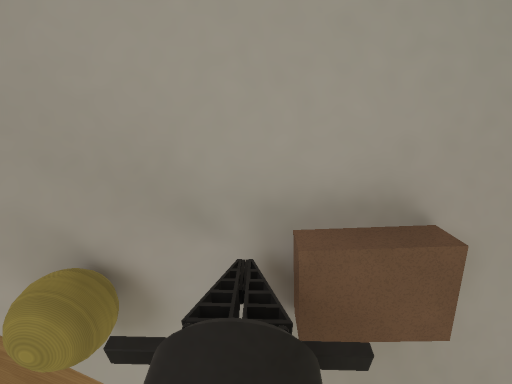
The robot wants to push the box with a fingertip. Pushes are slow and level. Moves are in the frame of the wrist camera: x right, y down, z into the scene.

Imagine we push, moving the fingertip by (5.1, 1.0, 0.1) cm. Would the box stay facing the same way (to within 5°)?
Yes.

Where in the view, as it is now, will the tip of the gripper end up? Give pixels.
(333, 281)

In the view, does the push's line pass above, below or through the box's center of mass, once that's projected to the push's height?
Through it

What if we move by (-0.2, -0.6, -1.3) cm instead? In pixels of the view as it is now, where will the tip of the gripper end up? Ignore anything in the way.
(240, 260)

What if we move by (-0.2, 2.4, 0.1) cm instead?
(242, 306)

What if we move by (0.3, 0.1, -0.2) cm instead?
(250, 268)
